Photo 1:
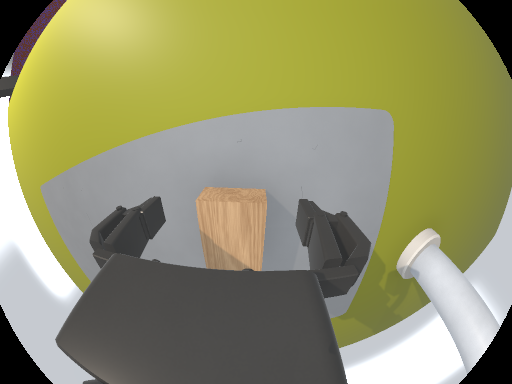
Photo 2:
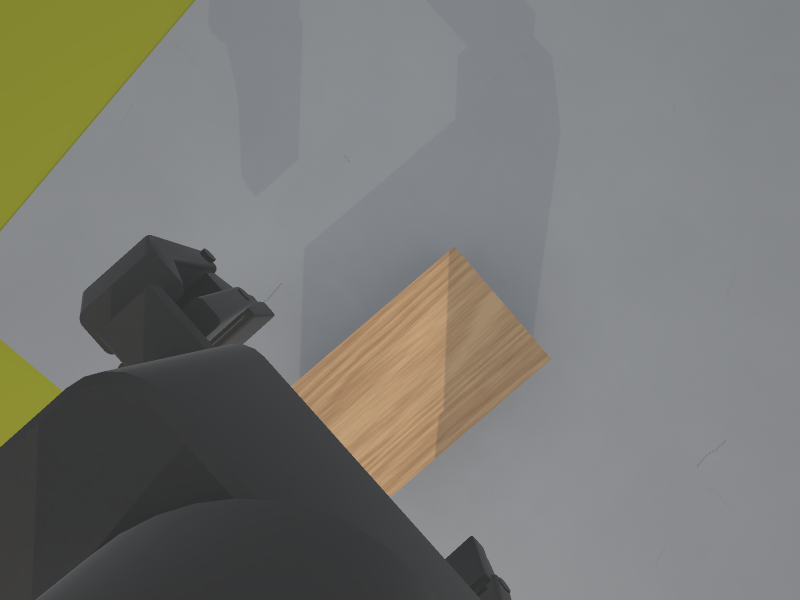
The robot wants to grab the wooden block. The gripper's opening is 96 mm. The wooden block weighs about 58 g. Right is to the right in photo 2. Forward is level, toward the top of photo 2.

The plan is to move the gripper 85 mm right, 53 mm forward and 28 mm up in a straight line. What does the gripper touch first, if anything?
Nothing
